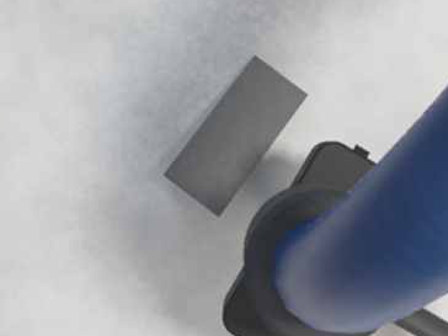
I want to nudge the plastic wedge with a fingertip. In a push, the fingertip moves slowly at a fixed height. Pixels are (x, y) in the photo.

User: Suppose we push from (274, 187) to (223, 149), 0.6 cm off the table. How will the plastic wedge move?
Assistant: It slides along with almost no turn.
